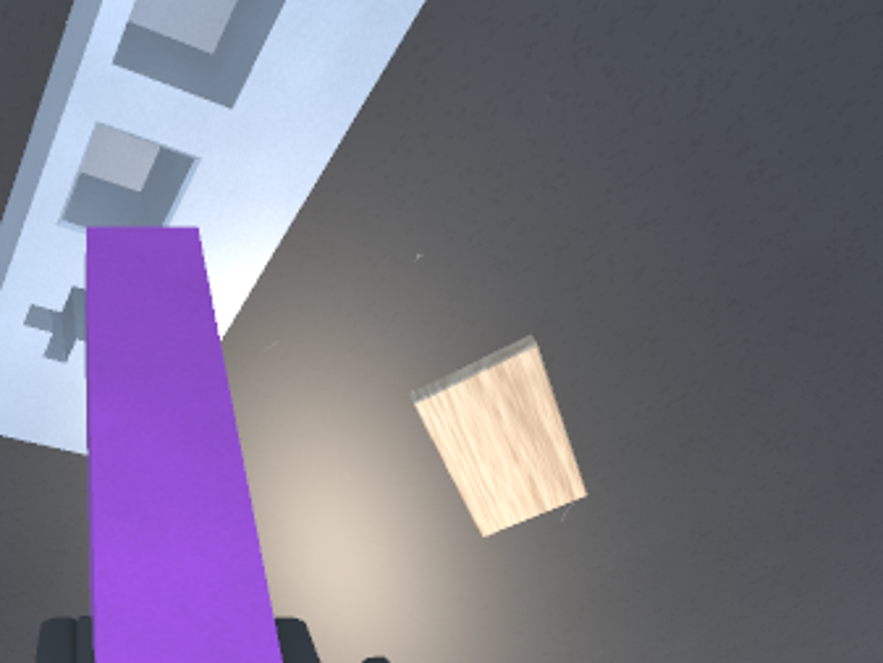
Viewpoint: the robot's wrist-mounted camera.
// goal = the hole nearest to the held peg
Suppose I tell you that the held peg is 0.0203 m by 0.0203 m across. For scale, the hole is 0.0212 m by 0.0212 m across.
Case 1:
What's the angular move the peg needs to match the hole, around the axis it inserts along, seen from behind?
20 degrees clockwise
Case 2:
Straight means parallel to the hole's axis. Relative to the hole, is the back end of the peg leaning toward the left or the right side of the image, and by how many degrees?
Toward the left side, 2 degrees
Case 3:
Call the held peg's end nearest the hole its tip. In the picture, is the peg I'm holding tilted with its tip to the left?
No
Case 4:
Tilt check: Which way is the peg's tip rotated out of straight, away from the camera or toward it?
The tip is rotated 5° away from the camera.
